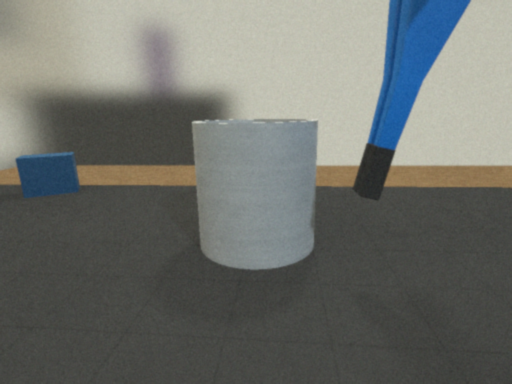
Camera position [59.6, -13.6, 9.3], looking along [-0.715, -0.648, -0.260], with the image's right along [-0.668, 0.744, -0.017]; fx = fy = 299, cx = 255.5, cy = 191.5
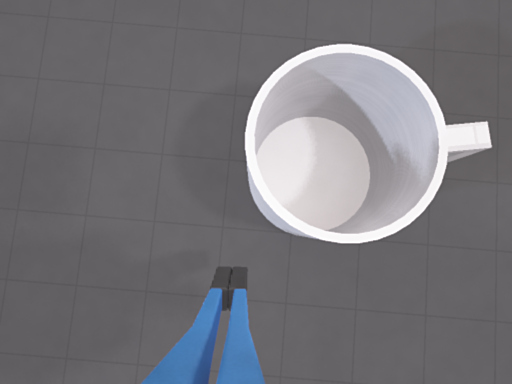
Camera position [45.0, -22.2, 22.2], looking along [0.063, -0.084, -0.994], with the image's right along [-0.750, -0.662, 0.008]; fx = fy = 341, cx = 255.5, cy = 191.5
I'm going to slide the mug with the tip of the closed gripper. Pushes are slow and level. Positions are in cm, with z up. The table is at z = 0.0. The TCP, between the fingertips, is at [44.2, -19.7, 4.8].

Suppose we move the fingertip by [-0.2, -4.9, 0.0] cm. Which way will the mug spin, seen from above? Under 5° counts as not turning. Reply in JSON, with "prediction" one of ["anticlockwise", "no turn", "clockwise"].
{"prediction": "no turn"}
